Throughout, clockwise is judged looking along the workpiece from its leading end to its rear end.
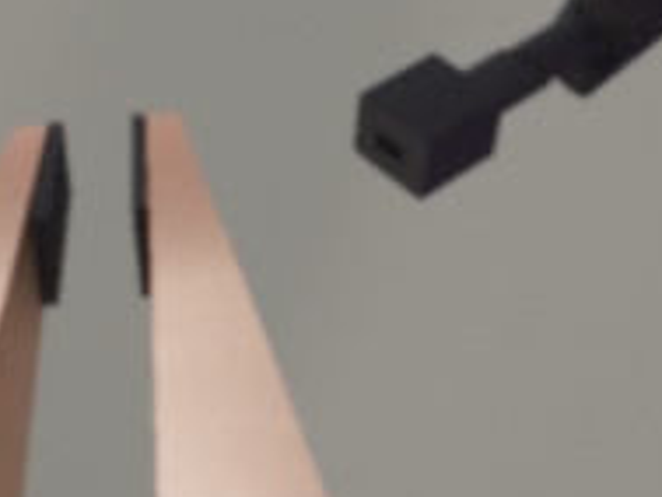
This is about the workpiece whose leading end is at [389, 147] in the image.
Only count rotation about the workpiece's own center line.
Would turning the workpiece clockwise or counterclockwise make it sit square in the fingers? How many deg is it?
Clockwise, 22°
